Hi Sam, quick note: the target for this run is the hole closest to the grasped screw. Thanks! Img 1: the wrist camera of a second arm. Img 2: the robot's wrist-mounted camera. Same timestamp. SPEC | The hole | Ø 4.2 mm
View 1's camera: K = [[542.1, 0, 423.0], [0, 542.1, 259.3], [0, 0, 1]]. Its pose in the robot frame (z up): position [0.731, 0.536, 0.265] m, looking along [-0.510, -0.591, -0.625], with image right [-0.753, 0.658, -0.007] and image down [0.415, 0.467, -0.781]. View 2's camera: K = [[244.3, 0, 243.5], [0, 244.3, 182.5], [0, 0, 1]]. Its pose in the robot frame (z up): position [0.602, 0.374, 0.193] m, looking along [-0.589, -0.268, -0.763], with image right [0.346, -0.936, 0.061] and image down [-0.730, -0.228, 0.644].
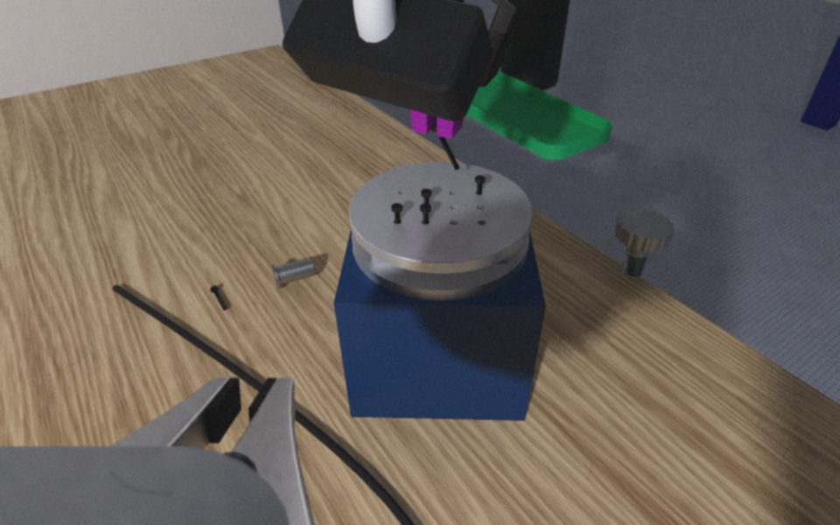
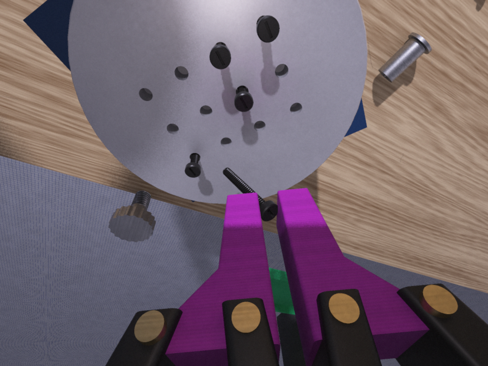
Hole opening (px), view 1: [453, 192]
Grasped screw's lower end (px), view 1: [457, 169]
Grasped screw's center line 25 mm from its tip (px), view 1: [436, 127]
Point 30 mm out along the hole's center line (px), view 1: [454, 141]
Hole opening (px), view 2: [226, 142]
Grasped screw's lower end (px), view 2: [226, 171]
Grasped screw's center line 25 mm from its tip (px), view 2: [268, 211]
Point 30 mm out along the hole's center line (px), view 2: [226, 197]
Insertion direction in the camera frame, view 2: [-0.06, -0.64, 0.76]
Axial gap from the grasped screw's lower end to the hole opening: 12.2 mm
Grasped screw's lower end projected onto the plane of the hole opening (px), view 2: [226, 151]
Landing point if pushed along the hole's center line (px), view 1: [456, 189]
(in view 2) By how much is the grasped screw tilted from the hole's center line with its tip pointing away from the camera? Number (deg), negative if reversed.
+7
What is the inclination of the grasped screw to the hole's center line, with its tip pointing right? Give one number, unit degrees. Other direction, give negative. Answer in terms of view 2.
-27
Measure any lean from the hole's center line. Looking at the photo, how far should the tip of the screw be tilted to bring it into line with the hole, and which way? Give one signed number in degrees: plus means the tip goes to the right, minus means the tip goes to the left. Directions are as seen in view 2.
27°
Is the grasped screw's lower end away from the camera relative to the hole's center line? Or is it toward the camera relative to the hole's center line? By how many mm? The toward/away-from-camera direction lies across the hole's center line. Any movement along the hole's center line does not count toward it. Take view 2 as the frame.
Away, 4.2 mm
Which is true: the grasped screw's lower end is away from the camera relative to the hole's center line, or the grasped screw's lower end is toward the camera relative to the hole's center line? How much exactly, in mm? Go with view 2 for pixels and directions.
Away, 4.2 mm
